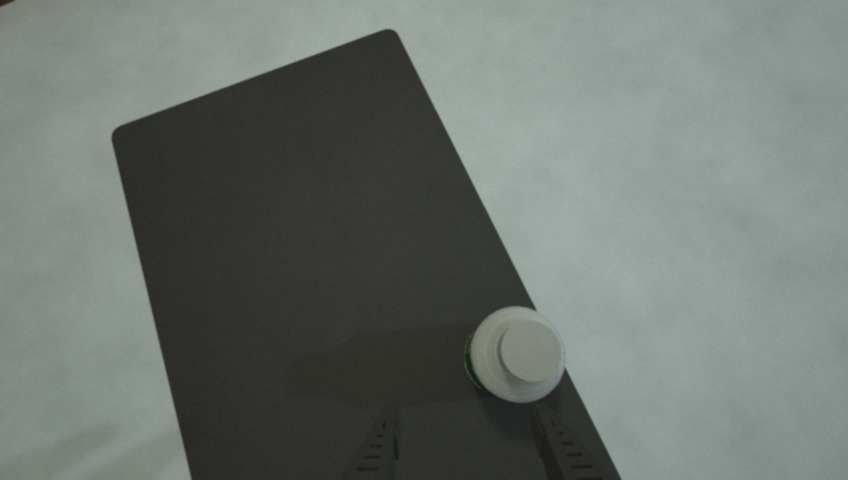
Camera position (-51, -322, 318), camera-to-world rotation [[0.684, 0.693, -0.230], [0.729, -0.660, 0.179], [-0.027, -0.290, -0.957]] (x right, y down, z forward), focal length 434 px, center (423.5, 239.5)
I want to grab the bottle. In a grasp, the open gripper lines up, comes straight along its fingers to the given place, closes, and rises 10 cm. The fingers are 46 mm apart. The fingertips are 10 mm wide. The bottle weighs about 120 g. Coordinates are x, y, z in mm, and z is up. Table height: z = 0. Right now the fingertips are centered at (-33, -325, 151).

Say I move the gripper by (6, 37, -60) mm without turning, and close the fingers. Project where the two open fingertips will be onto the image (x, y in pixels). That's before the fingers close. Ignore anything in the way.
(473, 360) and (565, 359)

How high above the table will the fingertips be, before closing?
91 mm

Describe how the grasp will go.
It's held firmly, and lifts cleanly.

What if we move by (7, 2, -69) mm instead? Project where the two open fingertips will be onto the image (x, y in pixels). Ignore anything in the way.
(424, 410) and (515, 409)

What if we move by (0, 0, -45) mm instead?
(408, 406) and (509, 404)

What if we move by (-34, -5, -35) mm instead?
(348, 356) and (450, 354)

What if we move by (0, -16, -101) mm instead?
(394, 418) and (475, 417)
